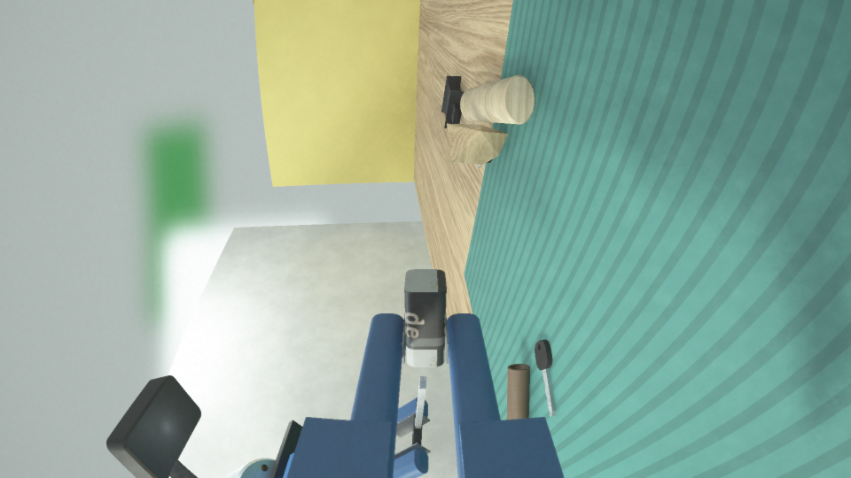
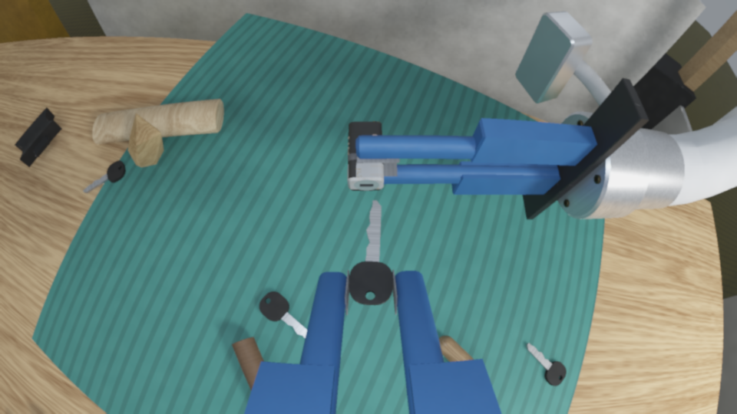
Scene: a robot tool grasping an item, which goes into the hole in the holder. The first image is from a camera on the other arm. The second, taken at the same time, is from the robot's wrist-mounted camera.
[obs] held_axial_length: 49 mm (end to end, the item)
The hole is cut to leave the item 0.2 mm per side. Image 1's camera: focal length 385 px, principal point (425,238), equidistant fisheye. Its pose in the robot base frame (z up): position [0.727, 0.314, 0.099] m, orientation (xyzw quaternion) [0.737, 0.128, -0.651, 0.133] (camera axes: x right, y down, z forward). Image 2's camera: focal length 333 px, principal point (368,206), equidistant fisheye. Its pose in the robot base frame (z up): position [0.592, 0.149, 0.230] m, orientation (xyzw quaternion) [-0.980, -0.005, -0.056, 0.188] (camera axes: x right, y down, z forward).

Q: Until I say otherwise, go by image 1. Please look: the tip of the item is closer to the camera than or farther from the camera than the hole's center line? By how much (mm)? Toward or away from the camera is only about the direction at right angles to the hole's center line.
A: closer, 3.8 mm
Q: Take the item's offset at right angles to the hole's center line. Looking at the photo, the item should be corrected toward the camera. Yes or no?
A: No
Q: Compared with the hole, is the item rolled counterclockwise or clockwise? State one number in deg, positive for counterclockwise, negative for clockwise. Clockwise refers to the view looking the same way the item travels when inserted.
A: 0
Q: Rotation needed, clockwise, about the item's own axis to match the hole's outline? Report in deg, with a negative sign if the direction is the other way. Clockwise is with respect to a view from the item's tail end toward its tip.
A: 0
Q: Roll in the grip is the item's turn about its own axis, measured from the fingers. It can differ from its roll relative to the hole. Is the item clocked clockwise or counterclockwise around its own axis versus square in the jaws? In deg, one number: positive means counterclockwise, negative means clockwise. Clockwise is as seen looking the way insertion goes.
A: 0
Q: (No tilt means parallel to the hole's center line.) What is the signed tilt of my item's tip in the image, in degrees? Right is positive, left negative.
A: 5°
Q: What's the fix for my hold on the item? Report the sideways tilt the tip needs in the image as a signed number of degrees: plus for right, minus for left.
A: -5°
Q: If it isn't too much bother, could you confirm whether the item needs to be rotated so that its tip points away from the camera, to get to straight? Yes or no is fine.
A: Yes
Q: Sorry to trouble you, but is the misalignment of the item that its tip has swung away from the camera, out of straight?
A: No
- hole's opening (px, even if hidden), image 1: (424,355)
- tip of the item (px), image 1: (423,377)
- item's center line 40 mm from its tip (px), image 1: (416,435)
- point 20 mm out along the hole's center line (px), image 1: (424,391)
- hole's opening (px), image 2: (366,185)
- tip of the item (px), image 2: (374,201)
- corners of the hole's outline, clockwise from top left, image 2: (359,184), (373,183), (373,186), (359,186)
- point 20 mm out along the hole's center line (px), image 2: (367,224)
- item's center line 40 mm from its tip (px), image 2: (370,284)
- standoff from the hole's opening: 8.8 mm
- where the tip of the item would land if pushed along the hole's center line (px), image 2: (374,184)
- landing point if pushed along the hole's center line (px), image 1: (423,361)
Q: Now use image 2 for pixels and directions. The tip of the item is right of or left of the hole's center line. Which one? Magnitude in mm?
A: right, 3.8 mm
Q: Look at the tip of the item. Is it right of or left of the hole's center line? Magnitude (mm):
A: right, 3.8 mm
